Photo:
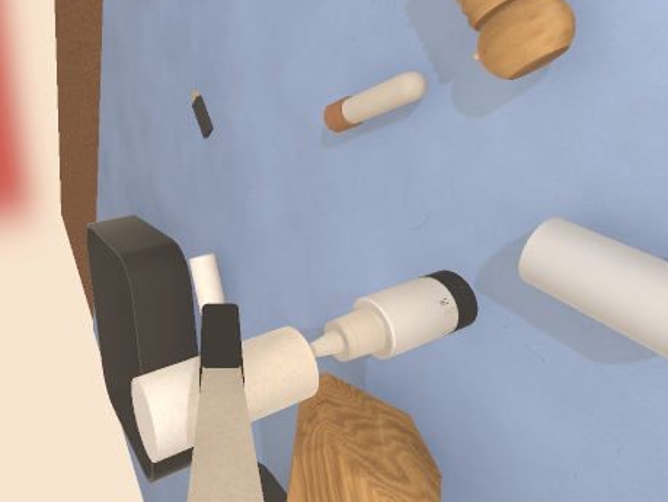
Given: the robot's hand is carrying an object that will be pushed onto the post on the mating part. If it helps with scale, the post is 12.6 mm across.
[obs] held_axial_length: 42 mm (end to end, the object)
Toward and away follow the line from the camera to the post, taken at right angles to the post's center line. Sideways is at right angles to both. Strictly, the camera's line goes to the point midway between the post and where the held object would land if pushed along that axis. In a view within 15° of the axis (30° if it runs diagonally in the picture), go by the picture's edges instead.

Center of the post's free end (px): (312, 350)
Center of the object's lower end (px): (298, 360)
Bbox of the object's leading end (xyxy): [279, 326, 319, 396]
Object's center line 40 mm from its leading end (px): (151, 416)
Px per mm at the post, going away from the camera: 1.8
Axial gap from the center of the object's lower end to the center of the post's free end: 11 mm
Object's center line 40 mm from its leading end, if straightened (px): (151, 416)
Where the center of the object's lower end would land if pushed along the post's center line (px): (331, 348)
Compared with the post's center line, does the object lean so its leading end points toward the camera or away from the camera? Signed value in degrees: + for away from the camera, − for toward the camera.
0
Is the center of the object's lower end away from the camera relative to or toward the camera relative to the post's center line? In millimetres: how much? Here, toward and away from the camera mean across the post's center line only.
Toward, 10 mm
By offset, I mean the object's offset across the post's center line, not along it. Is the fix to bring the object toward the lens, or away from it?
Away from the lens, 10 mm.
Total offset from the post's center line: 10 mm
